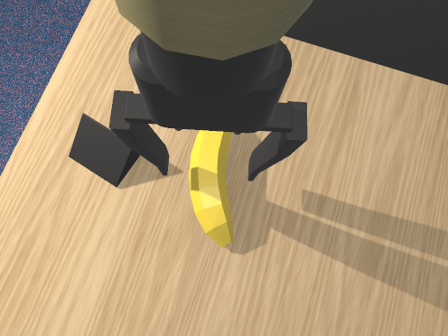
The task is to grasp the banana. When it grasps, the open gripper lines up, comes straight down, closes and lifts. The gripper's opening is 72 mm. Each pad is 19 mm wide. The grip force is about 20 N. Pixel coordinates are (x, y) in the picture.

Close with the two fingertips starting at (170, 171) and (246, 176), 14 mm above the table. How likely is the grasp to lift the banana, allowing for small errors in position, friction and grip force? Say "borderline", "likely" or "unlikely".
borderline
